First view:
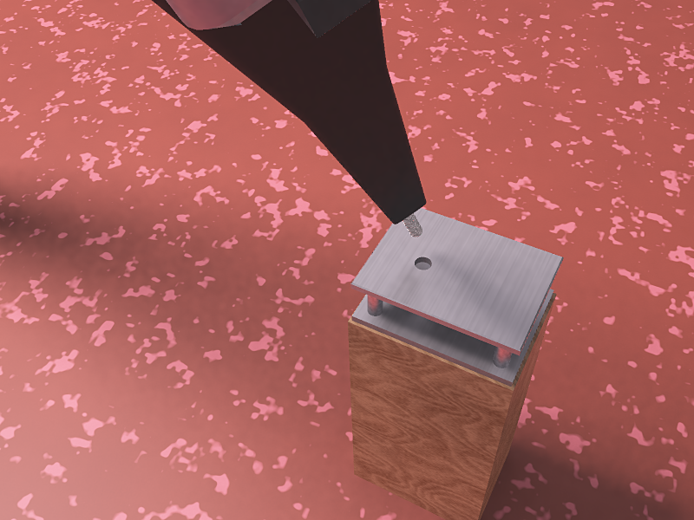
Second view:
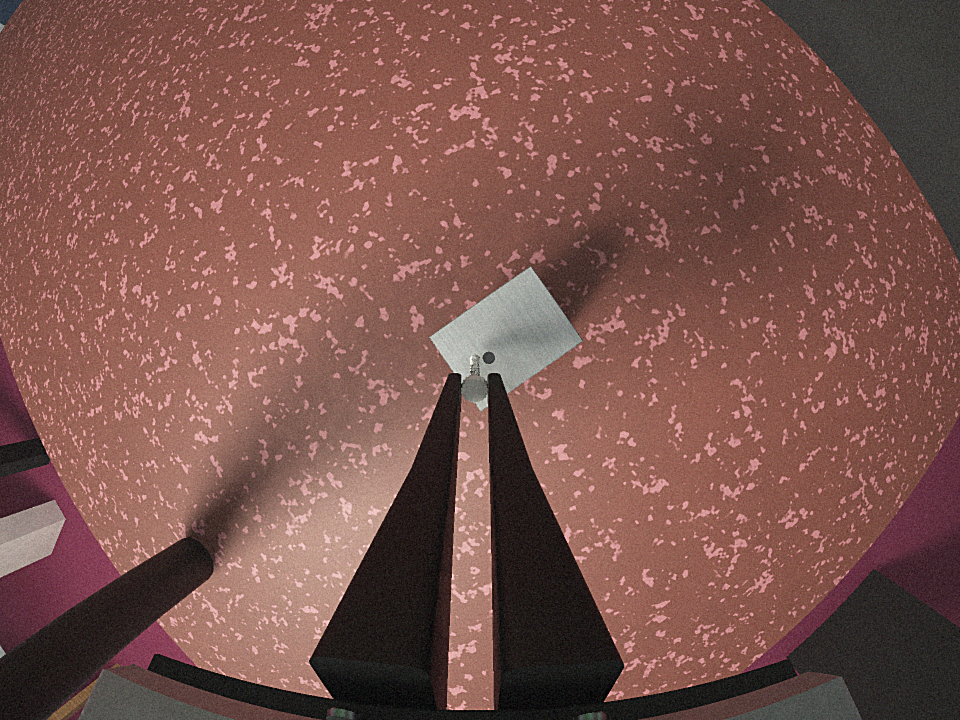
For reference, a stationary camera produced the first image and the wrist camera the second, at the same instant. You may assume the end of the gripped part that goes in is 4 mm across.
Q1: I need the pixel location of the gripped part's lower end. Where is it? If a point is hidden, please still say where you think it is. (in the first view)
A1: [416, 231]
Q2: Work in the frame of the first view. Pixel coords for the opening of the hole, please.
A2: [423, 263]
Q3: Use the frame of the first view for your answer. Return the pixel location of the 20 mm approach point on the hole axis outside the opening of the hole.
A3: [426, 217]
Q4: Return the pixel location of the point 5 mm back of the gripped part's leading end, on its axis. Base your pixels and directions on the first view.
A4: [412, 224]
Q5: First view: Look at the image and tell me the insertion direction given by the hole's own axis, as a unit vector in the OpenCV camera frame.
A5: [0.03, 0.66, 0.75]
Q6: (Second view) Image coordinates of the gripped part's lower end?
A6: [475, 358]
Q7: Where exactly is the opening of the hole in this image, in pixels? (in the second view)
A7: [488, 357]
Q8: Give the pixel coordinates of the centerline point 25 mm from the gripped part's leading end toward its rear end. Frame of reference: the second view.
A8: [474, 388]
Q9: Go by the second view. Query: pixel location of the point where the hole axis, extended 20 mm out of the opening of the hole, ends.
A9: [485, 359]
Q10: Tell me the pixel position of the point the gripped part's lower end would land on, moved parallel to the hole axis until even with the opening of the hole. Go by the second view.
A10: [477, 357]
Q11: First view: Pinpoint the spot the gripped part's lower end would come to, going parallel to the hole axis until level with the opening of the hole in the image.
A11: [415, 252]
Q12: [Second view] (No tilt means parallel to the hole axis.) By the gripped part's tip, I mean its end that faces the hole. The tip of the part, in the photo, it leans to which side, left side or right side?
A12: left
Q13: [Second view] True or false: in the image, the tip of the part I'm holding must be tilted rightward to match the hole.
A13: True
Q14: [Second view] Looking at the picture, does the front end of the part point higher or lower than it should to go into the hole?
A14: higher
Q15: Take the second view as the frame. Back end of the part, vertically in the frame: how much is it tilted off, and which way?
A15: 23°, down
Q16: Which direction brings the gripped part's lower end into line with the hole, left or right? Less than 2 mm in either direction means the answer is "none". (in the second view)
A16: right
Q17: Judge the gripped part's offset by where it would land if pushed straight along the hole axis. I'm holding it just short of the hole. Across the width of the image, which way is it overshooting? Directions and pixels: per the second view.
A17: To the left.
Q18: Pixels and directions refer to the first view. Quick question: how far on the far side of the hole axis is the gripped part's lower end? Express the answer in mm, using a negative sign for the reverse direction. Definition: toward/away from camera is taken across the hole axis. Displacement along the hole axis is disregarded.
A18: 4
